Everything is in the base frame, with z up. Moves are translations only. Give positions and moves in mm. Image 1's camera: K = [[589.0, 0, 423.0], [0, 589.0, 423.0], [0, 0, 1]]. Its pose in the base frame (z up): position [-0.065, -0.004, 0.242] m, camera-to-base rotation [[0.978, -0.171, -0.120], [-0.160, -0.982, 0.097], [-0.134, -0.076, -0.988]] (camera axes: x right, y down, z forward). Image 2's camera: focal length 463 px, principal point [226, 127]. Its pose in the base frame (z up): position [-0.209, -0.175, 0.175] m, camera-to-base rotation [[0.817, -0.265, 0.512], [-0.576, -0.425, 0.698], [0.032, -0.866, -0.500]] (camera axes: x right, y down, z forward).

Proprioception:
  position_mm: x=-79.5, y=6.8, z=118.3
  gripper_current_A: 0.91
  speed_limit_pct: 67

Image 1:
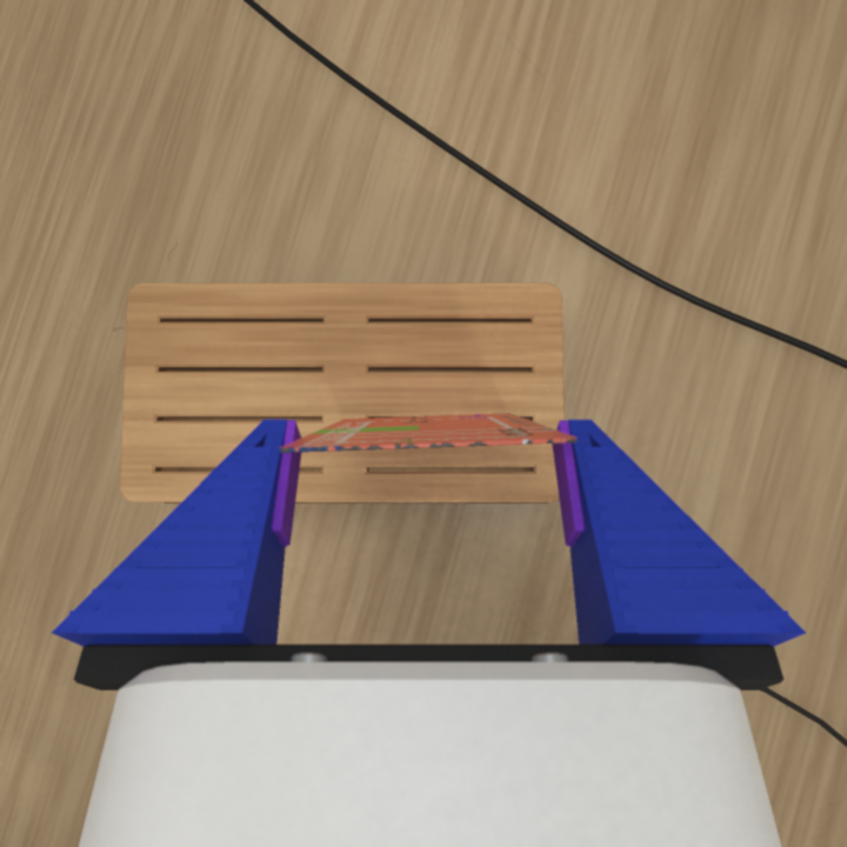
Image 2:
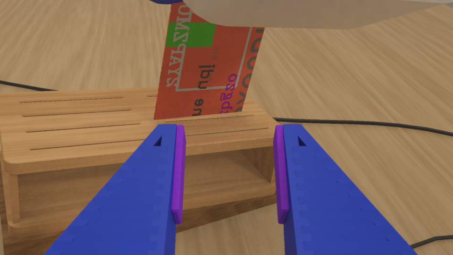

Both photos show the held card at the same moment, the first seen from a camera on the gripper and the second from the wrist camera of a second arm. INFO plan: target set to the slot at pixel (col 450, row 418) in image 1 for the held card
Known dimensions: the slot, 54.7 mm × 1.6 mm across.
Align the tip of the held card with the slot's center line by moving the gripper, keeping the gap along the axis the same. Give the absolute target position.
x=-71.9, y=5.3, z=117.3
